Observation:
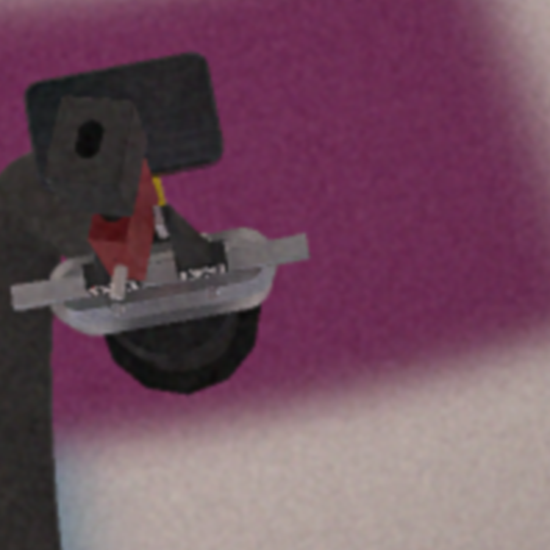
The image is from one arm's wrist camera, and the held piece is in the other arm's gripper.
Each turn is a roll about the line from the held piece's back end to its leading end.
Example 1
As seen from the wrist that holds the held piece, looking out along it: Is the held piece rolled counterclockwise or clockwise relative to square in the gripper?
counterclockwise

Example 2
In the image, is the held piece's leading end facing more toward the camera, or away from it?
toward
